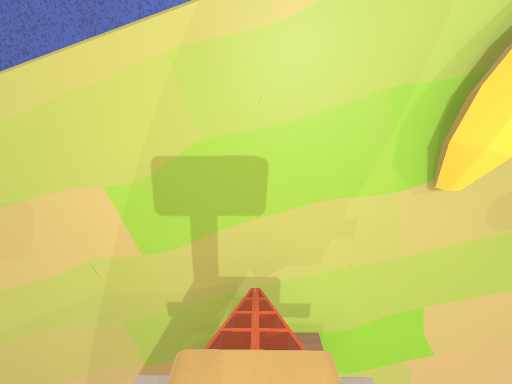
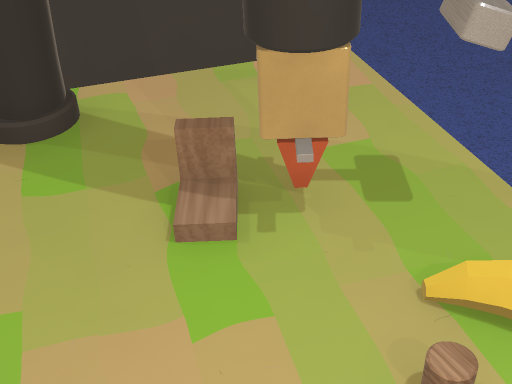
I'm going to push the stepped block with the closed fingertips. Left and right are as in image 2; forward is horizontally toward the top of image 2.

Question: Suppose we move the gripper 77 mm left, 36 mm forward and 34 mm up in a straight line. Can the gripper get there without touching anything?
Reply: No
